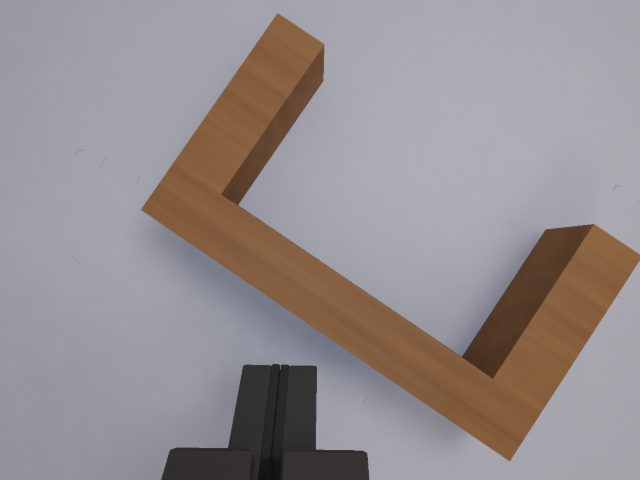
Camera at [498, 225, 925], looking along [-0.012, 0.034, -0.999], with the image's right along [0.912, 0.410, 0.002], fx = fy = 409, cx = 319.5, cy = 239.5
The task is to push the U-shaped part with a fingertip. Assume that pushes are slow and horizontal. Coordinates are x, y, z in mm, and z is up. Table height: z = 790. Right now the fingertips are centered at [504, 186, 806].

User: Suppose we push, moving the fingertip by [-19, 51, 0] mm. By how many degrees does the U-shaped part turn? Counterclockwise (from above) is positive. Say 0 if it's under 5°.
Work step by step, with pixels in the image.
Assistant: The push goes from [282, 384] to [294, 195].
In the image, it goes mostly up.
The center of mass is at [365, 262].
The push's line passes left of the center of mass.
Pushing up, left of the center of mass, turns it clockwise.
Answer: -27

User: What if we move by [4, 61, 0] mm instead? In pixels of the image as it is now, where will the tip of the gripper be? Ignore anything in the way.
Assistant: [381, 198]

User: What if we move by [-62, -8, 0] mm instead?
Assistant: [75, 320]

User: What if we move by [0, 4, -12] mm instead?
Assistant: [290, 360]

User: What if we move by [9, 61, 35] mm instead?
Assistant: [428, 186]
